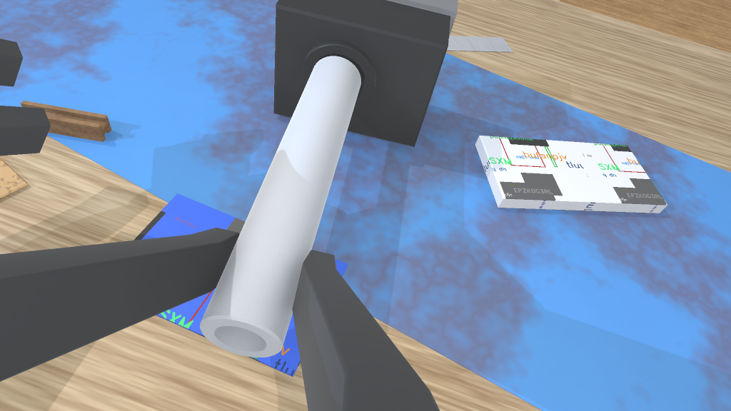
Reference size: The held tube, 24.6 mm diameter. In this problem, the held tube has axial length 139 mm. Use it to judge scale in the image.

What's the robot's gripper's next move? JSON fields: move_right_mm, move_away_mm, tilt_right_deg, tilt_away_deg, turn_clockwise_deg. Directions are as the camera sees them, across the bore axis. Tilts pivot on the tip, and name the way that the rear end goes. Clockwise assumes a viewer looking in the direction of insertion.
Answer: {"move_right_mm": 0.8, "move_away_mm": 1.0, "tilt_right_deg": 0, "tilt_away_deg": 0, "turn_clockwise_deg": 0}
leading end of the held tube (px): (336, 78)
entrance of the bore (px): (338, 79)
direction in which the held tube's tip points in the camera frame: [0.16, -0.73, 0.67]
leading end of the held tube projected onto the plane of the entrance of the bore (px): (337, 77)
